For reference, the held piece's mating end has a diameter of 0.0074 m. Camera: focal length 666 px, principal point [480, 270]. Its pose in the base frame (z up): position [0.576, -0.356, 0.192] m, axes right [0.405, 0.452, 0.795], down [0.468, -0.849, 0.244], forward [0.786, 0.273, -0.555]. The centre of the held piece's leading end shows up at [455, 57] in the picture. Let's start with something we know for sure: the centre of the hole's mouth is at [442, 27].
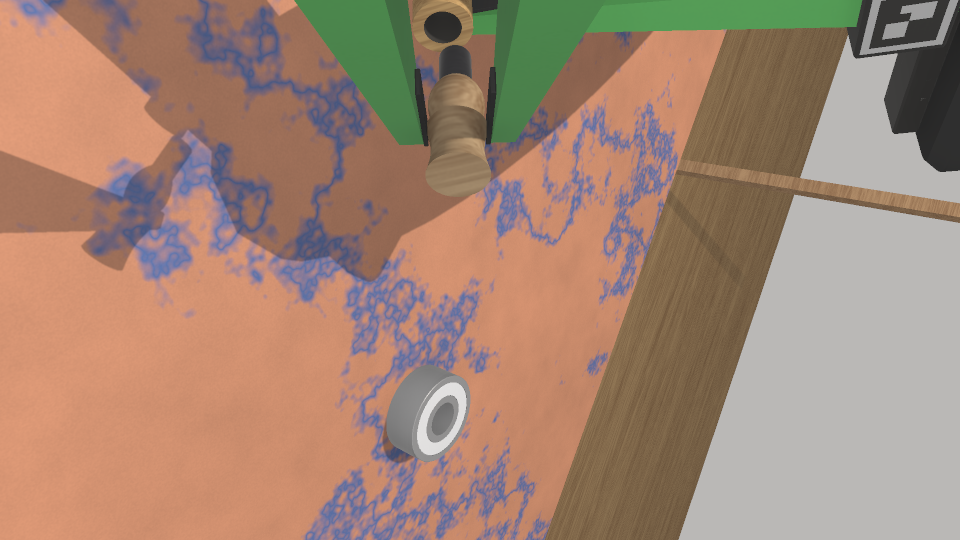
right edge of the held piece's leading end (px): [471, 57]
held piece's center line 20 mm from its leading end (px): [456, 118]
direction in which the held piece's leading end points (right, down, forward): [-0.04, -0.83, 0.56]
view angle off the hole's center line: 38°
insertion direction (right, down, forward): [-0.04, -0.85, 0.53]
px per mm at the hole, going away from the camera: 3.8
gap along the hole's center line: 1.0 mm
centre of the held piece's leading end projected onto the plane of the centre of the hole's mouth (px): [455, 54]
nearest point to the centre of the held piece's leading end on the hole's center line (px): [442, 30]

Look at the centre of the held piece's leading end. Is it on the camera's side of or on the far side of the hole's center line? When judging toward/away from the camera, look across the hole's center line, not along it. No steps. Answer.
far side

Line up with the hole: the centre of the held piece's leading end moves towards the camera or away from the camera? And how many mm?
7.5 mm towards

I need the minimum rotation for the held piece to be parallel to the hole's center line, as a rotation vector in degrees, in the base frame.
[1, 1, 2]

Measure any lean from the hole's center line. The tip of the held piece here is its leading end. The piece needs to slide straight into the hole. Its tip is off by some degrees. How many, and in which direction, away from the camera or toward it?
2 degrees, away from the camera.

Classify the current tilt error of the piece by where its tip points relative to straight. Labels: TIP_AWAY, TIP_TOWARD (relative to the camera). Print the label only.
TIP_AWAY

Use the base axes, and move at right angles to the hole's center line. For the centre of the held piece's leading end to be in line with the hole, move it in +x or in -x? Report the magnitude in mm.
7.9 mm -x

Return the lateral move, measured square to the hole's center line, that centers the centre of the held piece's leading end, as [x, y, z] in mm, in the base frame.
[-7.9, 0.4, 0.7]
